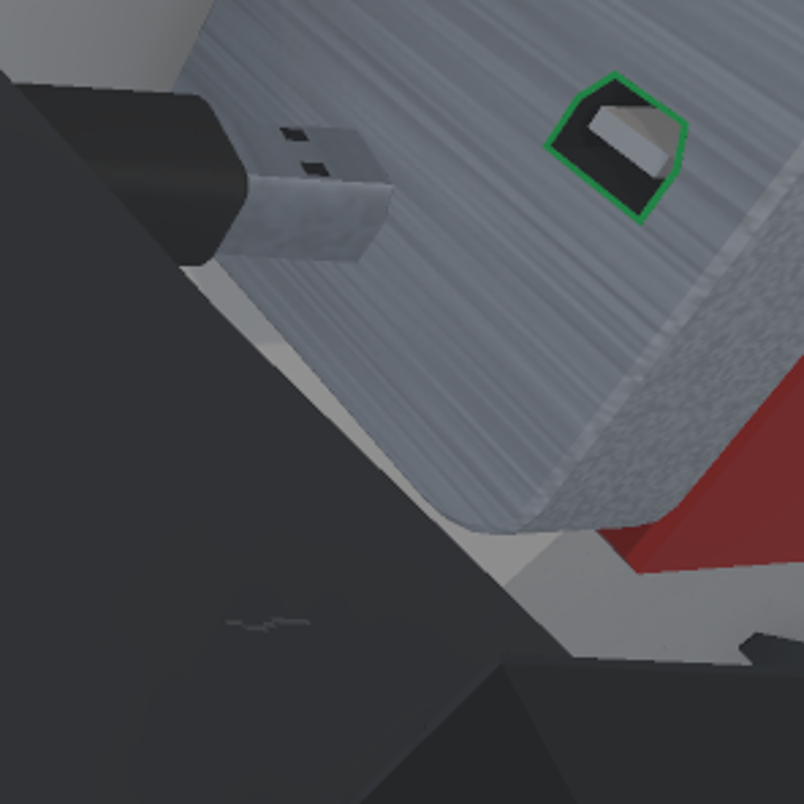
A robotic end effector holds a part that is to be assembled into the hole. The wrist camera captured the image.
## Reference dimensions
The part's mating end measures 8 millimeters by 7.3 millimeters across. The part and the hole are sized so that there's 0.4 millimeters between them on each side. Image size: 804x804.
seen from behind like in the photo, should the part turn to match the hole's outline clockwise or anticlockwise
anticlockwise
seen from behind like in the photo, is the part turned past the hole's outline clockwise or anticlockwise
clockwise
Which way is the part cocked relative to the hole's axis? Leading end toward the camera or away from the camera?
toward
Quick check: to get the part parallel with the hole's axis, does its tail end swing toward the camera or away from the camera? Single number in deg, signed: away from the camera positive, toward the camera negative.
-12
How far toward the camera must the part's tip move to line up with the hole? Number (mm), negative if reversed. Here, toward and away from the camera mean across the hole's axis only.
1.3
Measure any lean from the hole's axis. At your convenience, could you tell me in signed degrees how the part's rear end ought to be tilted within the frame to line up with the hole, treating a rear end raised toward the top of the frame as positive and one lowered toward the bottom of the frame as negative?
-2°
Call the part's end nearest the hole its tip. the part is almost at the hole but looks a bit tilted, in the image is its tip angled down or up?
its tip is angled down.
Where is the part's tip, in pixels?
(356, 190)
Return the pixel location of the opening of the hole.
(620, 141)
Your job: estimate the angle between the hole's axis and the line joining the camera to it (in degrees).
37
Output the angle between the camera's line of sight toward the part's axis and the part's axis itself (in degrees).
56
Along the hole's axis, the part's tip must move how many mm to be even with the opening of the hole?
25.2 mm
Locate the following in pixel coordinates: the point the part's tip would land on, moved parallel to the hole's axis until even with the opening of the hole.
(609, 193)
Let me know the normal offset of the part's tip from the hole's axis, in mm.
4.4
